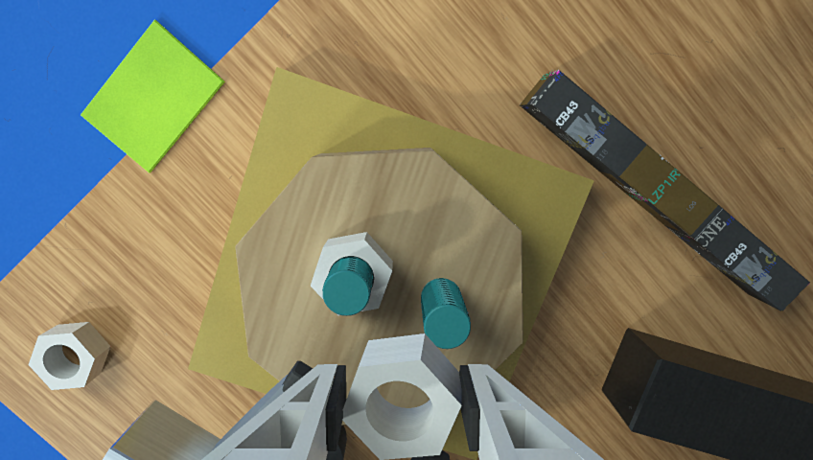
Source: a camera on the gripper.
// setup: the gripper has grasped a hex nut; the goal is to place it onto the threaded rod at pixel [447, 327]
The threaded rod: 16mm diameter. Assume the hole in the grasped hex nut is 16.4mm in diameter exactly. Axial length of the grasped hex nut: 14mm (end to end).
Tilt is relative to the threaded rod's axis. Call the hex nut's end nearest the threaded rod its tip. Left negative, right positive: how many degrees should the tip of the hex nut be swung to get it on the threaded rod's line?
-7°
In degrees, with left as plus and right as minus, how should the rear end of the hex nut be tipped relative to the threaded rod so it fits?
-7°
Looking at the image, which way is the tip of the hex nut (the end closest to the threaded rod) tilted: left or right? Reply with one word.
right
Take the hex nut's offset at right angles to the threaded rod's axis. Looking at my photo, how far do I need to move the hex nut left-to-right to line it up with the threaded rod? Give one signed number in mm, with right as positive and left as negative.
+13.7 mm
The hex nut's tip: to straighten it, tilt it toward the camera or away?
Away, by 3°.
